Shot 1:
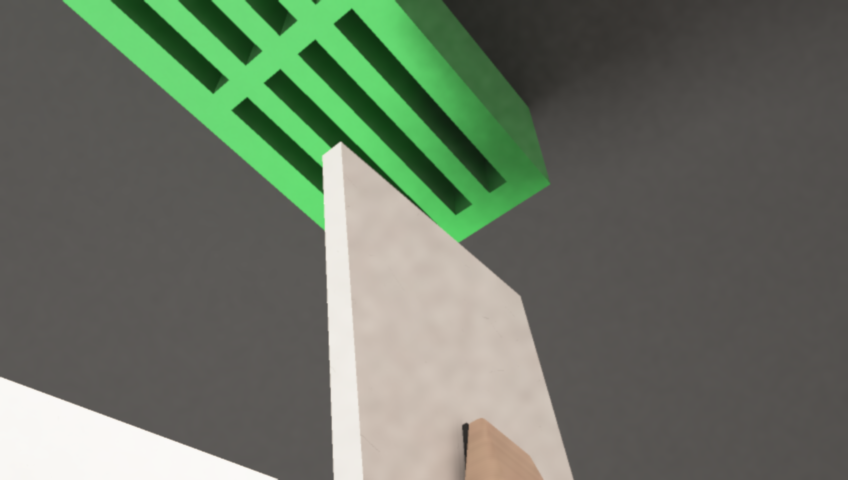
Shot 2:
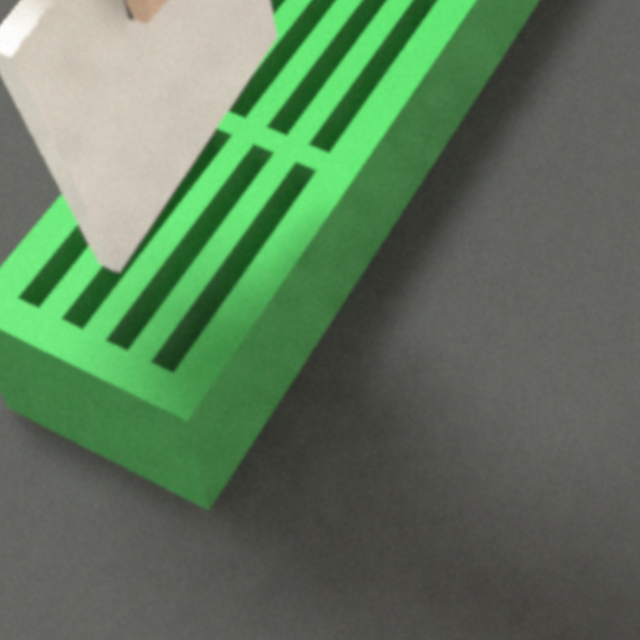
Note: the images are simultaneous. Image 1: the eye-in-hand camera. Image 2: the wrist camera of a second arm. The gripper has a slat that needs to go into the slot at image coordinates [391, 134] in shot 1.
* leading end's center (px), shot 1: [432, 233]
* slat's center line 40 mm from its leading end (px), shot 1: [460, 380]
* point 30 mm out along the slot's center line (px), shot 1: [389, 196]
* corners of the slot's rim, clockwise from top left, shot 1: [297, 54], [315, 39], [472, 204], [455, 215]
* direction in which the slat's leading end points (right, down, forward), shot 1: [-0.12, -0.69, 0.71]
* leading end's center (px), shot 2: [192, 145]
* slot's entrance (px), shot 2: [194, 241]
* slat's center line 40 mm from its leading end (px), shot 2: [154, 34]
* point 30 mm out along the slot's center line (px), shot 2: [179, 165]
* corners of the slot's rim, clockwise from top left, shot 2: [253, 143], [274, 152], [127, 351], [104, 340]
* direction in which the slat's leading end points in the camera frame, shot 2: [0.05, 0.49, 0.87]
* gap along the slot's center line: 47 mm
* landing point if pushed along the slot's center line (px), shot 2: [214, 270]
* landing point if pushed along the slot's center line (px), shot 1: [427, 128]
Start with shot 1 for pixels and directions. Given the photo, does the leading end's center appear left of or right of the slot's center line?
right
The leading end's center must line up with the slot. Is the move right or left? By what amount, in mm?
left, 10 mm
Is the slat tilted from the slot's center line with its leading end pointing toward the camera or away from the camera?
toward
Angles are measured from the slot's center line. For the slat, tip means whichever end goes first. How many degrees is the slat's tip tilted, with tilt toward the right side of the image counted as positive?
-6°
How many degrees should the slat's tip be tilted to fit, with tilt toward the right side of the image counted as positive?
6°
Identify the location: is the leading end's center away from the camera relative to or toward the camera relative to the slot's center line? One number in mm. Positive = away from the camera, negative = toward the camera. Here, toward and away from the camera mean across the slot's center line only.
-2
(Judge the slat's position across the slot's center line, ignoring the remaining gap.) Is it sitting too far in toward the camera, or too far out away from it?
Too far in toward the camera
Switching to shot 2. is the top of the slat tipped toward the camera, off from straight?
yes
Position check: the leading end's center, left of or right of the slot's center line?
right
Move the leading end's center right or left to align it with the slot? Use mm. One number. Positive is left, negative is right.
4
